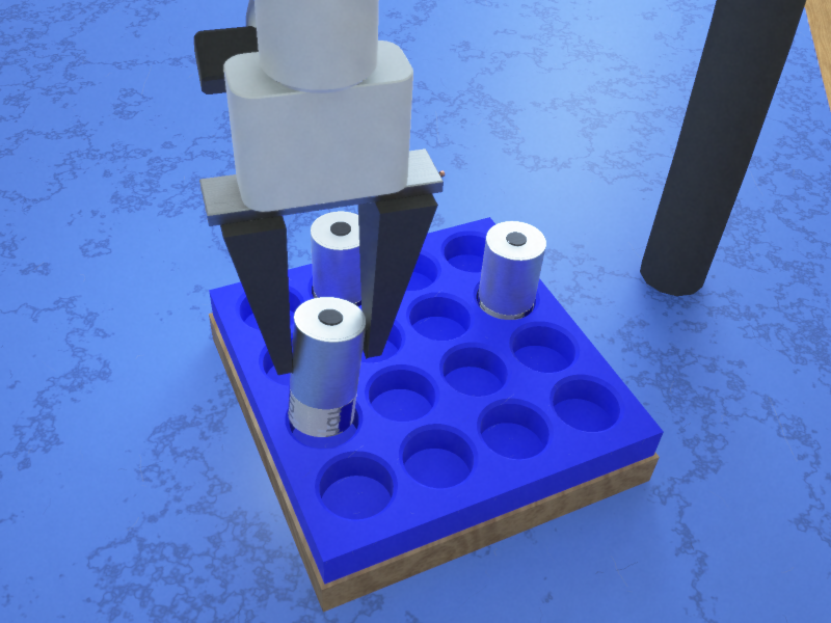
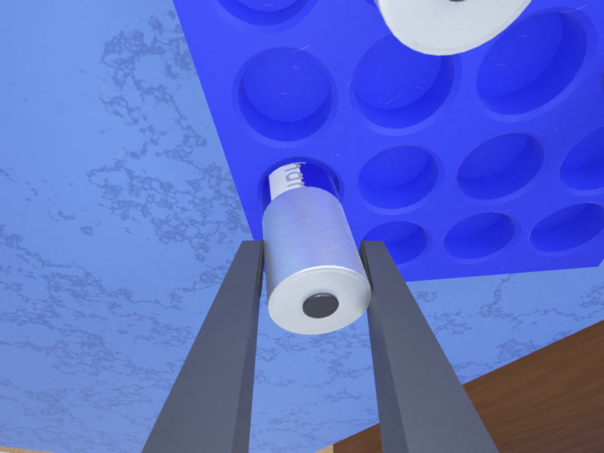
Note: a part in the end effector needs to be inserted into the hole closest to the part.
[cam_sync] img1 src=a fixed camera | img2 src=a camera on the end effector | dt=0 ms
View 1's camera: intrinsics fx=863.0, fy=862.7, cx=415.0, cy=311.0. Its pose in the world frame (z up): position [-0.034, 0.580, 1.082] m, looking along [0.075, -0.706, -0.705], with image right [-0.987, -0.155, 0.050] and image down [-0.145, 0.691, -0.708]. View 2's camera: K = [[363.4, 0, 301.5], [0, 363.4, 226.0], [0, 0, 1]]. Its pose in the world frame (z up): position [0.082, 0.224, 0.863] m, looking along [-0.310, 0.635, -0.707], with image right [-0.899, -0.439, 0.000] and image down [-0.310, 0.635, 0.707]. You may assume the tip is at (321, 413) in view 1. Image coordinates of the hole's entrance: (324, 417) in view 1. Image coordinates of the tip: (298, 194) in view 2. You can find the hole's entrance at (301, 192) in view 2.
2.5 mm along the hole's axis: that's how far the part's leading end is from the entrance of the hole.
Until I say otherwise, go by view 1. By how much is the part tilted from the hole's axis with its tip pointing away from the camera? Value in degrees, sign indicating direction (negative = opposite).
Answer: -7
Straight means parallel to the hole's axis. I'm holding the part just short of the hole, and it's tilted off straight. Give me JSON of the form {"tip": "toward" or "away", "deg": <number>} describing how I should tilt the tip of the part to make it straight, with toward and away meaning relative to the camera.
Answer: {"tip": "away", "deg": 7}
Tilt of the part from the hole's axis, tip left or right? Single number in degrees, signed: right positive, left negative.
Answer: -6
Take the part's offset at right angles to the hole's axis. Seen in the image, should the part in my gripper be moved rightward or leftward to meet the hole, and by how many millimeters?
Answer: Rightward, 1.5 mm
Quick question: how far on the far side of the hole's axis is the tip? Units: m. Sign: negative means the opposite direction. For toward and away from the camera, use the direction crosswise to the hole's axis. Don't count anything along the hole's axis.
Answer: 0.0007
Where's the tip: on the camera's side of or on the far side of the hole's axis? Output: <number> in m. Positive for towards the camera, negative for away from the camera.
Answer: -0.0007
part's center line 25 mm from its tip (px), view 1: (324, 376)
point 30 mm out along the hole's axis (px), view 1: (322, 378)
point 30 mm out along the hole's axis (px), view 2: (301, 242)
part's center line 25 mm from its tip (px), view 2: (305, 230)
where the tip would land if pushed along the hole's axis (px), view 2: (298, 191)
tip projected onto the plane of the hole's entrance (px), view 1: (321, 416)
